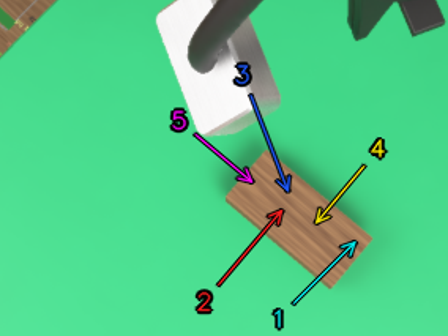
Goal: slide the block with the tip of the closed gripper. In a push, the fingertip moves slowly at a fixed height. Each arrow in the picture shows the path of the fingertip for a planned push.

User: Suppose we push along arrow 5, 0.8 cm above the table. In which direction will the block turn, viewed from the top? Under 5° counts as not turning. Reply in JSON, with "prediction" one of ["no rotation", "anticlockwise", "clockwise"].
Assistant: {"prediction": "no rotation"}
